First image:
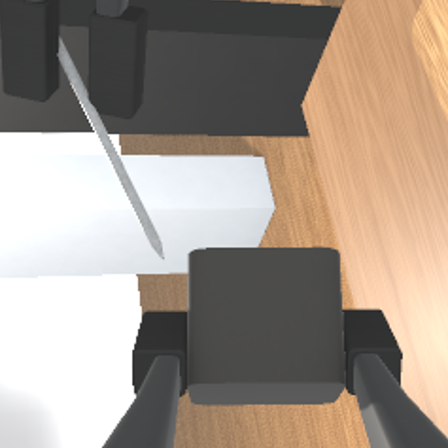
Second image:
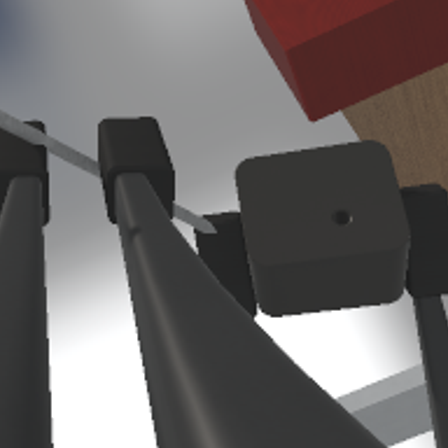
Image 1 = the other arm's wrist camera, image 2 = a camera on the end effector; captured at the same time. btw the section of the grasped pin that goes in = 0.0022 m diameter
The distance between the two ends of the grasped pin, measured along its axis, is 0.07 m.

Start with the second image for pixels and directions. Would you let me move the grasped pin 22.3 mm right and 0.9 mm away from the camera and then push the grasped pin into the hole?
No. Swing the grasped pin's rear end 25° right and 5° away from the camera, pivoting on its leading end. Then make that move, and guide it straight in.
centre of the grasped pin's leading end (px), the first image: (163, 259)
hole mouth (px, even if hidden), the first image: (280, 260)
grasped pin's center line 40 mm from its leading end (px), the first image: (78, 86)
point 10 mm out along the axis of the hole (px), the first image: (279, 212)
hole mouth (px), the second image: (341, 217)
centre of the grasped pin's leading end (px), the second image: (216, 232)
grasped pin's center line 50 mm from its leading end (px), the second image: (42, 140)
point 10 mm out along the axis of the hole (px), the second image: (341, 191)
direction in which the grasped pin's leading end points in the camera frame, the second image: [0.65, 0.36, 0.67]
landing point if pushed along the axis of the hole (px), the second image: (216, 233)
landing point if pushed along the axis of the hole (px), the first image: (163, 262)

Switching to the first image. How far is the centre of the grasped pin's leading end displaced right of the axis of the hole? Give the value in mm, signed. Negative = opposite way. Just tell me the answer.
-22.3

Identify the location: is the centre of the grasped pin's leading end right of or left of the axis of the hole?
left

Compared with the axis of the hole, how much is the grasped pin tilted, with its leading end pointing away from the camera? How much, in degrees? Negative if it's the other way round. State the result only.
4
